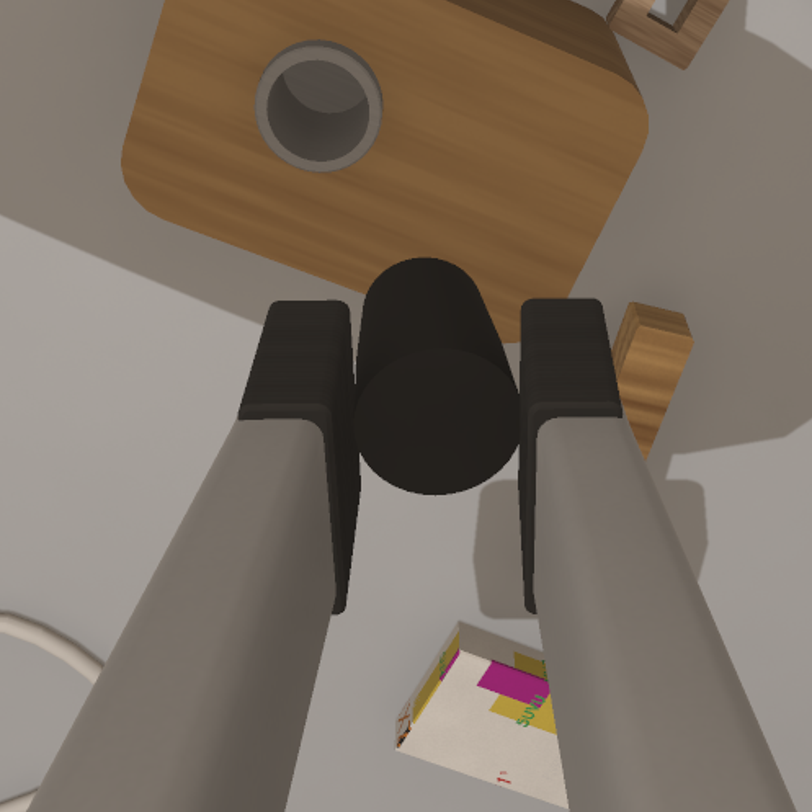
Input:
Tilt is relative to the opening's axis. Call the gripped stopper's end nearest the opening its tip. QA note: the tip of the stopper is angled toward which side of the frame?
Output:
Left
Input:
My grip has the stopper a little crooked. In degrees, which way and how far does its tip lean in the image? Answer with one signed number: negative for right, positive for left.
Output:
4°
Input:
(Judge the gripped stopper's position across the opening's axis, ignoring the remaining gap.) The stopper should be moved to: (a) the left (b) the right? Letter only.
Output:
a
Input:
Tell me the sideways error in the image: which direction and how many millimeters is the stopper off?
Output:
Right, 19.9 mm
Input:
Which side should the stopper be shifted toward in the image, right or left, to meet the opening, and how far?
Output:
Left, 19.9 mm
